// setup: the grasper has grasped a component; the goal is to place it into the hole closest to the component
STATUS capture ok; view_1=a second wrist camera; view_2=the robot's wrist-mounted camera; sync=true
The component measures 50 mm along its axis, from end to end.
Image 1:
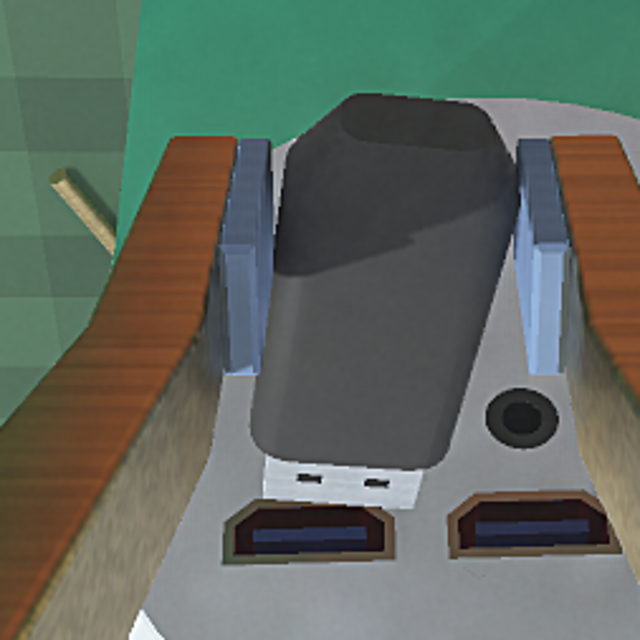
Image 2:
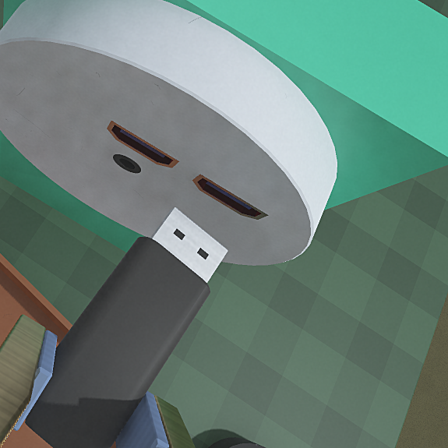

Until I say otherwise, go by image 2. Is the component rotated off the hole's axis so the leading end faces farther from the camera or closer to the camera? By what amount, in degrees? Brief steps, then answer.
If it were straight, the component would be seen about 70° from end-on
It's seen about 67° from end-on
Its tail end leans 70 - 67 = 3° closer to the camera, so its leading end points farther from the camera
Answer: Farther, 3°
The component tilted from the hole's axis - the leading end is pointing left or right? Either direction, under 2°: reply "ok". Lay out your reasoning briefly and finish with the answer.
Leading end at [197, 230]
30 mm back along its center line: [114, 350]
If it were straight, that would be at [131, 363]
The difference has a component of 21.2 px left
At about 5.41 px/mm, that's 21.2 / 5.41 = 3.9 mm
Its tail end leans asin(3.9 / 30) = 7° that way, so its leading end points right
Answer: Right
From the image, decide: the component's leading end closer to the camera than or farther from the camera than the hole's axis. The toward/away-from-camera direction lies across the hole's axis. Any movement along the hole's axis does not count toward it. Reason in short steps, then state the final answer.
Image 2: leading end at [197, 230], hole at [227, 198]
Image 1: leading end at [338, 484], hole at [309, 529]
Let g be the gap along the axis, d the offset away from image 2's camera, and s the offset to the right in image 2
s ≈ -2.6 mm
In image 2 it looks 8.6 mm out along the axis: 0.91 g + 0.41 d = 8.6
In image 1 it looks 3.9 mm out along the axis: 0.52 g + 0.84 d - 0.16 s = 3.9
Solving: g = 10.5 mm, d = -2.4 mm
Answer: Closer
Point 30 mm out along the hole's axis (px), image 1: [295, 345]
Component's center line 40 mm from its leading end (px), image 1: [398, 207]
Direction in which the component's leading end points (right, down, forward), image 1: [-0.14, 0.68, 0.72]
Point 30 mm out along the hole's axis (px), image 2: [167, 322]
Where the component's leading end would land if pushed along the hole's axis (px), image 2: [217, 189]
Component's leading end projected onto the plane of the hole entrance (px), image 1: [341, 542]
